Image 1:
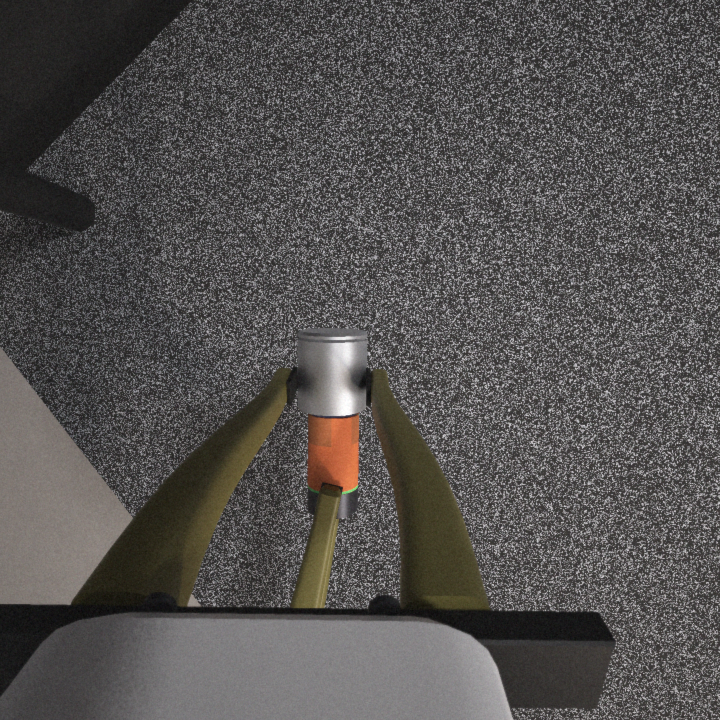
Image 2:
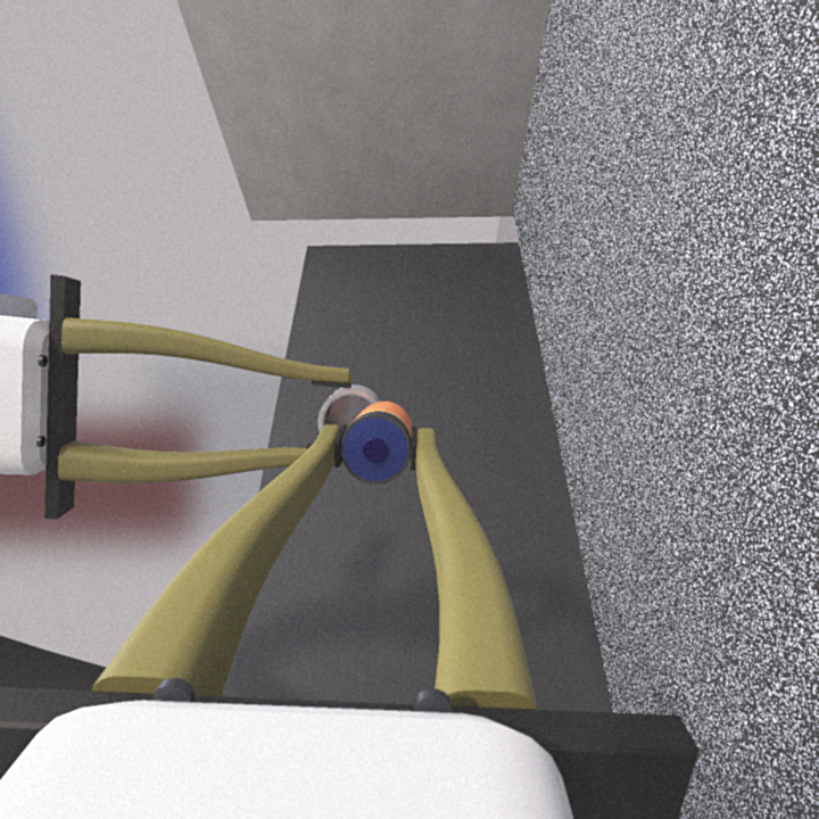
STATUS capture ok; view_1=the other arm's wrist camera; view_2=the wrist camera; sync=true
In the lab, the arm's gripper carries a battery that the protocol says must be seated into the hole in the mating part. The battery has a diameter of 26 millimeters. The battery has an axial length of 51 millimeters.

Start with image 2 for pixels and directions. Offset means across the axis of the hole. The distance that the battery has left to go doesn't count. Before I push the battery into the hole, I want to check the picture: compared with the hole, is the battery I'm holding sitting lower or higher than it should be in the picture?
lower

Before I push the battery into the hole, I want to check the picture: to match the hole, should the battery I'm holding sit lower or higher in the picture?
higher

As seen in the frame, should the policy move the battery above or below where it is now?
Above

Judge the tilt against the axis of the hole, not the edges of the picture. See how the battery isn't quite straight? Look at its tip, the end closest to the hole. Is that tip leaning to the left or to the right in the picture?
Right

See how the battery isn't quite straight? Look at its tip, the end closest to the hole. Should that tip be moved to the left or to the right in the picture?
Left

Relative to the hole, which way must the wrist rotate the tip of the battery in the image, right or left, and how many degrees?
Left, 5 degrees

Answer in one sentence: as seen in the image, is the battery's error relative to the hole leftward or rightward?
Its error is rightward.

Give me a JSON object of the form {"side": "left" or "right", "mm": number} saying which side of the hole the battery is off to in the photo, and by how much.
{"side": "right", "mm": 15.9}

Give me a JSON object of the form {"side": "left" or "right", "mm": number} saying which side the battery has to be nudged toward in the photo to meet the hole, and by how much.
{"side": "left", "mm": 15.9}
